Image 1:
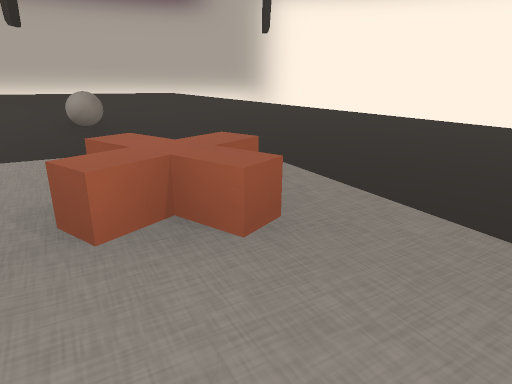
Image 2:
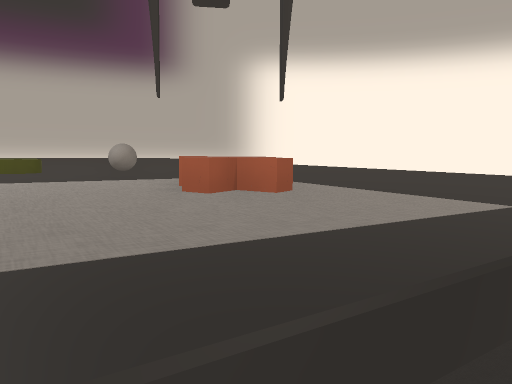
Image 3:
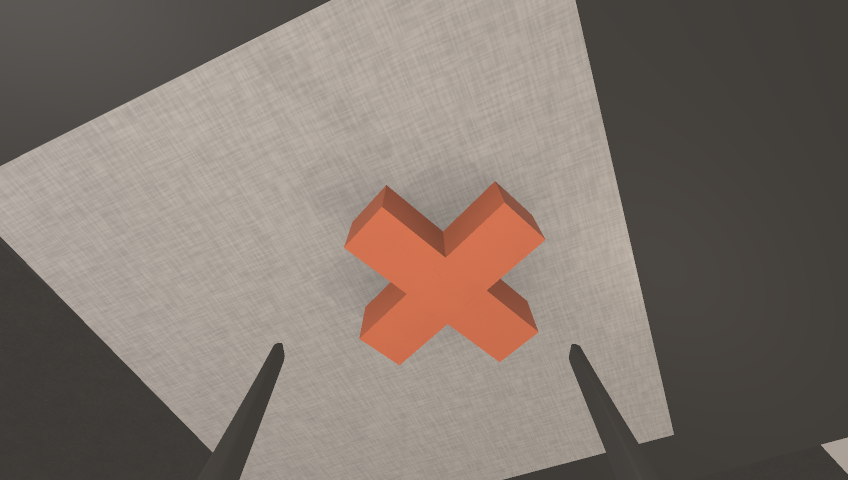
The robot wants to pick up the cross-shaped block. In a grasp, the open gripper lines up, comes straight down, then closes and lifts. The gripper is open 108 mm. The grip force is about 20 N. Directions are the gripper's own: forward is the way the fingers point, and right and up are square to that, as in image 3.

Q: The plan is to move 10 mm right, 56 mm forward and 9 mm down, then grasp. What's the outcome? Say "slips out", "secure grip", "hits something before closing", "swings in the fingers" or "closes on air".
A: secure grip

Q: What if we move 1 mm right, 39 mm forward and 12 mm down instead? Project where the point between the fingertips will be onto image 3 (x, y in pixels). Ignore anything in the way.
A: (427, 313)

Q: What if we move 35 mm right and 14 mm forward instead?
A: (513, 328)
